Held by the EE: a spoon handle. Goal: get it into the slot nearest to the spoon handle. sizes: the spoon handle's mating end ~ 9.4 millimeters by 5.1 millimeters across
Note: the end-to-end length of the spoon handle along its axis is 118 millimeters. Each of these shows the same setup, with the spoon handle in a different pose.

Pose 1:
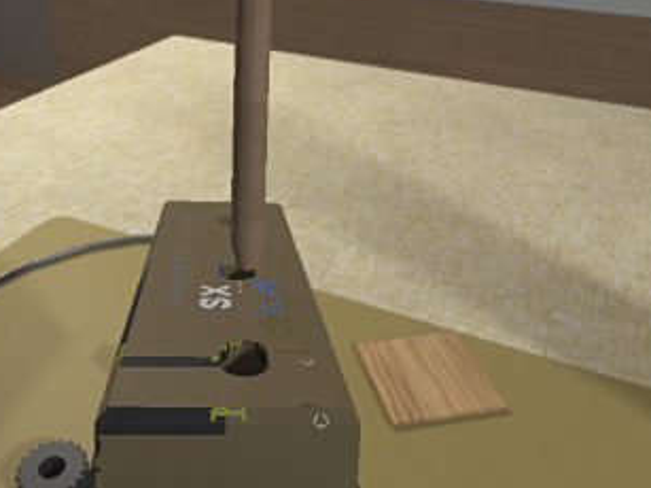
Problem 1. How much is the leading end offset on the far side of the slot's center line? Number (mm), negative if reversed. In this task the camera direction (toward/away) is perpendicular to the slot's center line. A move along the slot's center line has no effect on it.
0.0

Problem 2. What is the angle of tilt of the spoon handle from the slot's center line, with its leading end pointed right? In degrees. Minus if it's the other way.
0
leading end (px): (246, 264)
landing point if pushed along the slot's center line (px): (243, 357)
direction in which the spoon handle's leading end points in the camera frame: [-0.02, 0.98, 0.18]
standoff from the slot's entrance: 15.7 mm

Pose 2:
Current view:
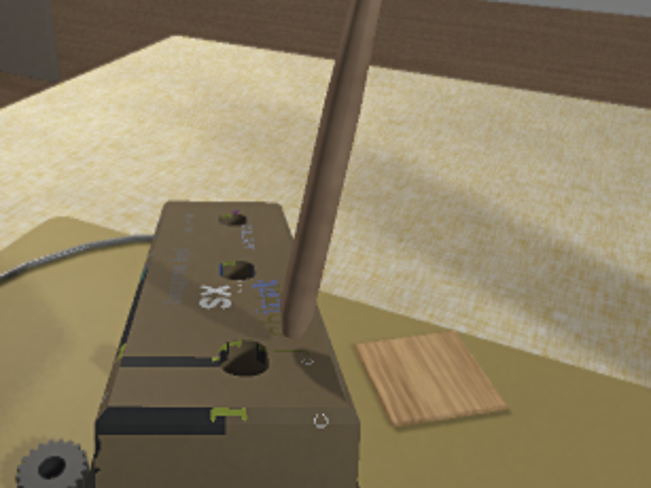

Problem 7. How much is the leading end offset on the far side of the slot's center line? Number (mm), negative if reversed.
+3.9

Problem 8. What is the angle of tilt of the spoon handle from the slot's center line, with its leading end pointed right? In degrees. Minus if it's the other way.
-10
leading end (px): (290, 331)
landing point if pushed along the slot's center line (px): (290, 348)
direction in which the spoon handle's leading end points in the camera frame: [-0.20, 0.97, 0.15]
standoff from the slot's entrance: 2.9 mm
